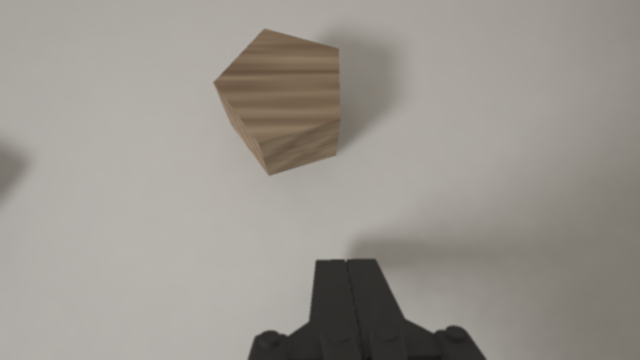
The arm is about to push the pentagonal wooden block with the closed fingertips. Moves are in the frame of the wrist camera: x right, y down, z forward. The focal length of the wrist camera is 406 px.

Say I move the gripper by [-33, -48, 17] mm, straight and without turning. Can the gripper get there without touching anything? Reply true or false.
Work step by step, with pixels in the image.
Path of the gripper's tip: [345, 274] to [253, 132]
Height above the table: 13 mm to 13 mm
After 42 mm, a finger hits the pentagonal wooden block at [263, 159].
Answer: false
